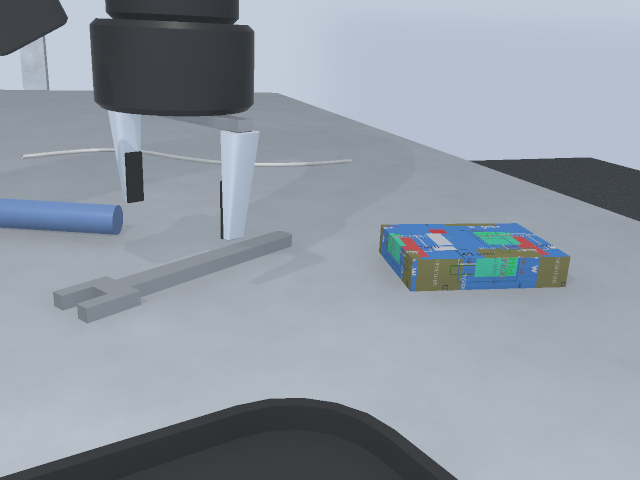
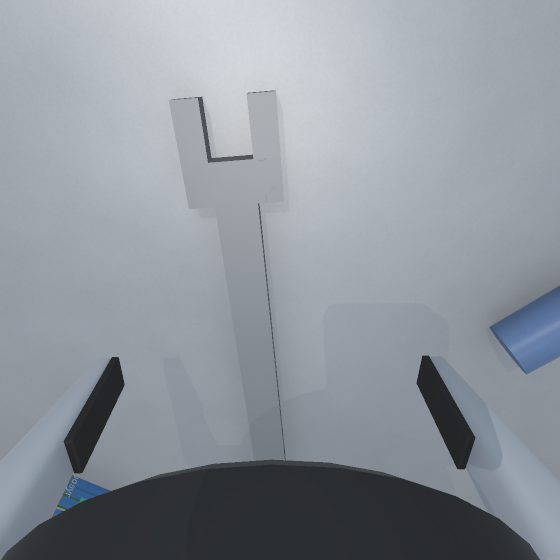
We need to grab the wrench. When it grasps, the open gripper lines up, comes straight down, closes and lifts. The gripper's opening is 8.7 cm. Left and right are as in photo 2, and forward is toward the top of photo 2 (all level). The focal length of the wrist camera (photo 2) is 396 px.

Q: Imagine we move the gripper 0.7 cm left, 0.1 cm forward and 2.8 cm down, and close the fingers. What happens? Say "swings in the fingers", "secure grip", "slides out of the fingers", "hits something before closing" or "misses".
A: secure grip
